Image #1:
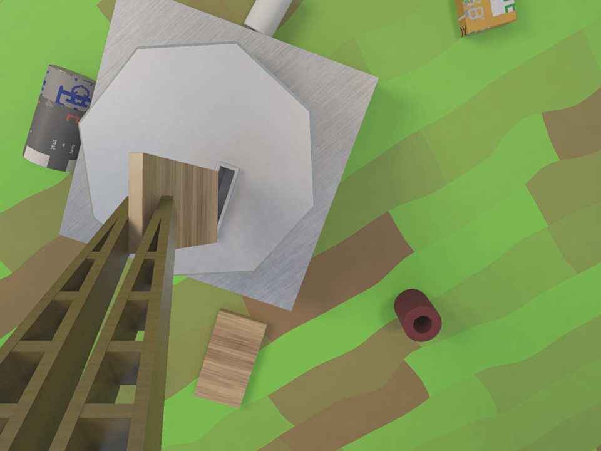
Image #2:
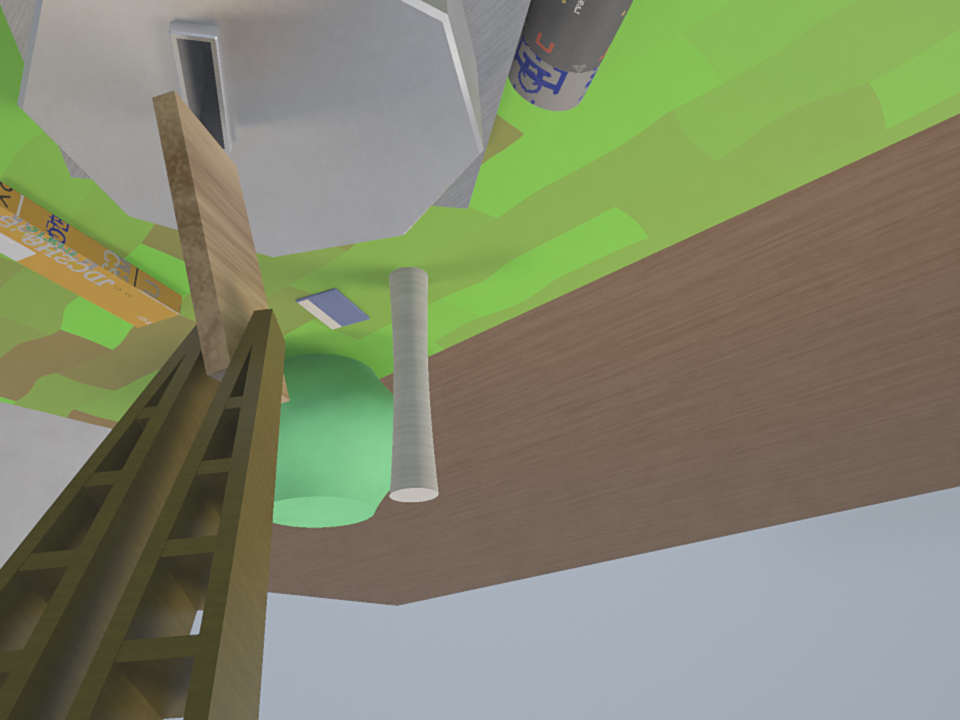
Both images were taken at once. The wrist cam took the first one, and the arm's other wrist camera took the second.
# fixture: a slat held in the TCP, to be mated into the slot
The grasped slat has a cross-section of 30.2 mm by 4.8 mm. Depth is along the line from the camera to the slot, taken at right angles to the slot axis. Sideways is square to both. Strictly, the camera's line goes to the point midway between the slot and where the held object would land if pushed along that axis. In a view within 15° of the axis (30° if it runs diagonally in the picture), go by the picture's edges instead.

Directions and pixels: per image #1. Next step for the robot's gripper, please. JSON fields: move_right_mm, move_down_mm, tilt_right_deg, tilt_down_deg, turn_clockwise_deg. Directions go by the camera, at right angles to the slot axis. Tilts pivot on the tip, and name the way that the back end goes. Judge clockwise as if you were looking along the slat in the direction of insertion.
{"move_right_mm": 0.0, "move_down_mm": 0.0, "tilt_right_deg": 11, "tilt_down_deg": 11, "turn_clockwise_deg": 20}

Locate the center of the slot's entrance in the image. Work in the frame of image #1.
(216, 202)

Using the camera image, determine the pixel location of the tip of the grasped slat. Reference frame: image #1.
(212, 206)

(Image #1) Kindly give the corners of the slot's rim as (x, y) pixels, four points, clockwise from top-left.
(220, 165), (235, 170), (213, 237), (199, 233)

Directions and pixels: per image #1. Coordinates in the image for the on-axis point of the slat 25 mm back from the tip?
(187, 205)

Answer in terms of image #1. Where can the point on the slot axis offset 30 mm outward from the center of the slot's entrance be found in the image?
(203, 216)

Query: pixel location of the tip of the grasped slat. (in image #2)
(197, 133)

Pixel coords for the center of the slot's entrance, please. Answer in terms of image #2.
(202, 98)

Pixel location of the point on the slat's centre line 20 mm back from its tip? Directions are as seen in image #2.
(214, 212)

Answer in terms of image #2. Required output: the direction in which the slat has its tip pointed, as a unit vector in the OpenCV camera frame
[-0.28, -0.92, 0.27]

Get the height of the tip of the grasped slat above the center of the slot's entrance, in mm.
10.6

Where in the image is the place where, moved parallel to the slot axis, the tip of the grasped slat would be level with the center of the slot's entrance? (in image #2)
(202, 98)

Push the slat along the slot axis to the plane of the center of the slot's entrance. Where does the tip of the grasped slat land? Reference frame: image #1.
(217, 202)

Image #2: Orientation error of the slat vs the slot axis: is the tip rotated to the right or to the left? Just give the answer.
Left

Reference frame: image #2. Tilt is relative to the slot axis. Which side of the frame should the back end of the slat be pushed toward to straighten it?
Left
